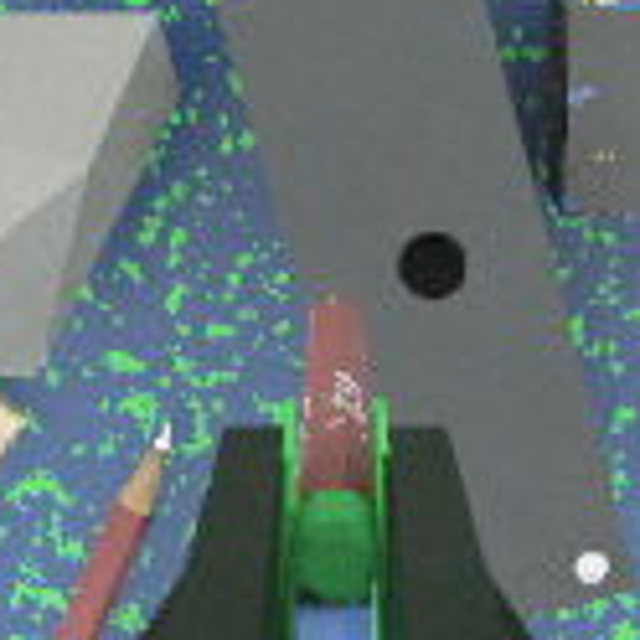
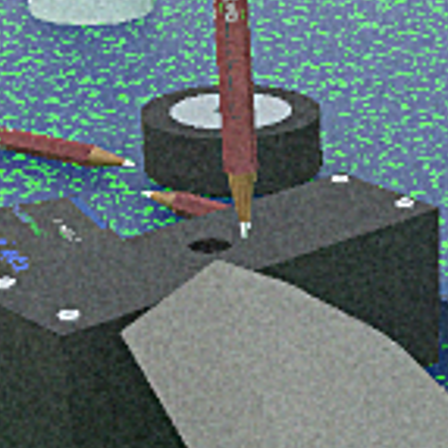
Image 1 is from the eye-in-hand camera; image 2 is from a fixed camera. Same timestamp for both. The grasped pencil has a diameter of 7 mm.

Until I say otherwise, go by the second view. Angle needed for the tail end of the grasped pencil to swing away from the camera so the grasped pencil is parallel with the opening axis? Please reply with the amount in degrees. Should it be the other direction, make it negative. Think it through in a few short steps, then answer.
If it were straight, the grasped pencil would be seen about 69° from end-on
It's seen about 71° from end-on
Its tail end leans 71 - 69 = 2° away from the camera, so its leading end points toward the camera
Answer: -2

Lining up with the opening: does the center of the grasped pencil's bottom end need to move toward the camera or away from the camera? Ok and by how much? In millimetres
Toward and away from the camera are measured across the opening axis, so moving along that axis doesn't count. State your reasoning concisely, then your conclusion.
The second view: leading end at (245, 237), opening at (210, 244)
The first view: leading end at (335, 297), opening at (433, 267)
Let g be the gap along the axis, d the offset away from the second view's camera, and s the offset to the right in the second view
s ≈ 7.4 mm
In the second view it looks 1.2 mm out along the axis: 0.93 g + 0.37 d = 1.2
In the first view it looks -12.6 mm across the axis (right is positive): 0.9 d - 0.43 s = -12.6
Solving: g = 5.5 mm, d = -10.5 mm
Answer: 10.5 mm away
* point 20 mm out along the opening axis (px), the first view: (434, 302)
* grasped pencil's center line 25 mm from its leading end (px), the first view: (335, 348)
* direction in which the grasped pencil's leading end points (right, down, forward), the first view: [0.00, -0.18, 0.98]
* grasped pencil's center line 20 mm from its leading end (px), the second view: (239, 145)
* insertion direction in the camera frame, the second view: [-0.04, 0.90, 0.43]
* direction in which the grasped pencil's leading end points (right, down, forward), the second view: [-0.01, 0.92, 0.39]
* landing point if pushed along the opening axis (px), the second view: (246, 261)
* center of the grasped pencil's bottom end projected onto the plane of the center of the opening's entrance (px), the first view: (337, 288)

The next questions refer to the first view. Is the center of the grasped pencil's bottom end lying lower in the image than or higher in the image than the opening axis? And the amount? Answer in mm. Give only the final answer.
3.0 mm lower

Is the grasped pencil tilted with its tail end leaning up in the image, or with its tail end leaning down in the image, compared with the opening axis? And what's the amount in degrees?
0°

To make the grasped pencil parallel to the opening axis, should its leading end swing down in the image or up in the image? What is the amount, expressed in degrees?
0°
